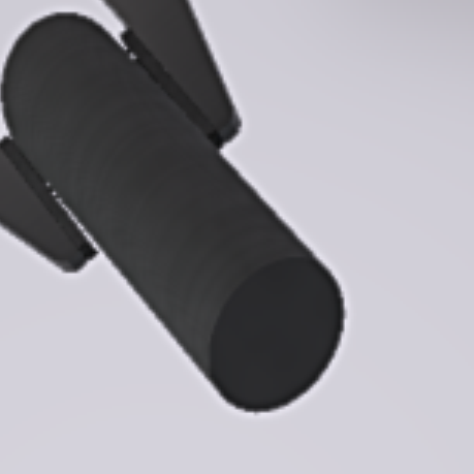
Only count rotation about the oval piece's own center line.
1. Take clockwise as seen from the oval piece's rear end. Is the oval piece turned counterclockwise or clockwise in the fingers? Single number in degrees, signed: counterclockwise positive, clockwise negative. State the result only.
+8
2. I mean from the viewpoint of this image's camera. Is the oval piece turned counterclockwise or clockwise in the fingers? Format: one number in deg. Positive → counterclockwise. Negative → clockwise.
-8
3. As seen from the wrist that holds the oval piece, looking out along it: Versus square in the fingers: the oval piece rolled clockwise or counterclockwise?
counterclockwise
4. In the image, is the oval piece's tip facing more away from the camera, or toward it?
toward
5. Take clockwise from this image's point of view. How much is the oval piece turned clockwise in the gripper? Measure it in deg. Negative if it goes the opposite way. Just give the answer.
+8
